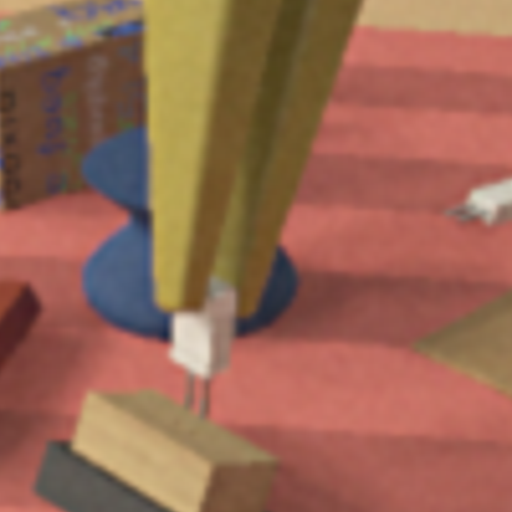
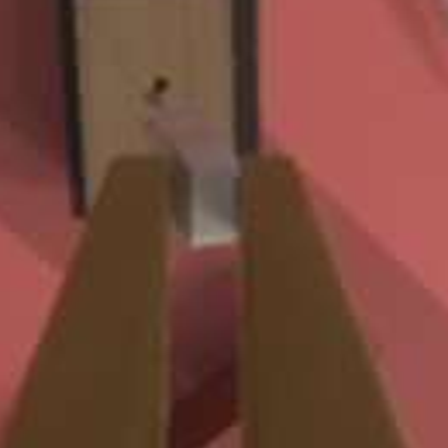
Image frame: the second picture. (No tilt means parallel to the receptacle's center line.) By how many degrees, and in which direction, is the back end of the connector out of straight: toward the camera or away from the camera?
2°, toward the camera

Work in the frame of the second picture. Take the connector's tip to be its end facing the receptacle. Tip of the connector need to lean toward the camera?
Yes

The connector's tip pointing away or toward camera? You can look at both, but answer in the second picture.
away

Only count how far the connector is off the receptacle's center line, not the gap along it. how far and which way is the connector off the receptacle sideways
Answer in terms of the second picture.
1 mm left

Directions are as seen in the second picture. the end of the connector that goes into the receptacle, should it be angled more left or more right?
right
